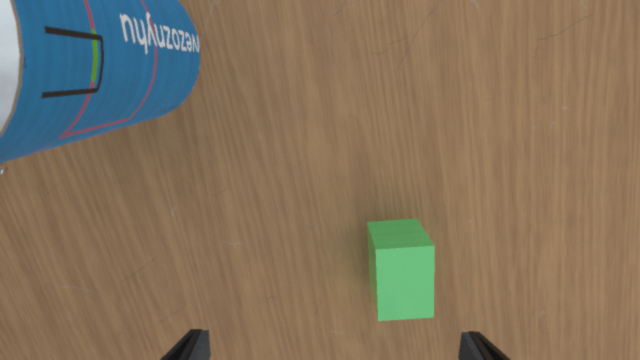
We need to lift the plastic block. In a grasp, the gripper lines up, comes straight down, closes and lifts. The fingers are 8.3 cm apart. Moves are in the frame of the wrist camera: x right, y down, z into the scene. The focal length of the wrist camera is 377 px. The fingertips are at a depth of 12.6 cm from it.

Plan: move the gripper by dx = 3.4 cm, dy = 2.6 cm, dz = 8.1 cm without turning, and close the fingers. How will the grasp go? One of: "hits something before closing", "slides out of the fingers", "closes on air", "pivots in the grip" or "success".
closes on air

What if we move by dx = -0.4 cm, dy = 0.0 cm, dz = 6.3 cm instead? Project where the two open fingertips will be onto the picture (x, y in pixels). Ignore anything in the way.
(238, 287) and (404, 289)

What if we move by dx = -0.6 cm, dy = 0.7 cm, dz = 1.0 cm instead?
(202, 349) and (432, 351)

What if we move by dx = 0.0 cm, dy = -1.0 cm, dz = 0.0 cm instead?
(210, 311) and (459, 313)

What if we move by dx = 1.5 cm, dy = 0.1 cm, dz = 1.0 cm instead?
(259, 333) and (489, 335)
